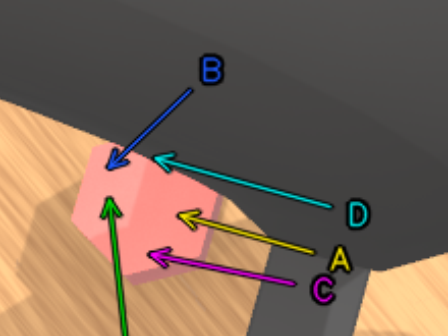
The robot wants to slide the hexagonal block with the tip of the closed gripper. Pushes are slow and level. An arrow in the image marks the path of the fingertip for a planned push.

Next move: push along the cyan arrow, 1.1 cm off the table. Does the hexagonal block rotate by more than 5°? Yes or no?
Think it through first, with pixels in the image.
The push goes from [330, 206] to [155, 158].
In the image, it goes mostly left.
The center of mass is at [149, 209].
The push's line passes above the center of mass.
Pushing left, above the center of mass, turns it counterclockwise.
Answer: Yes
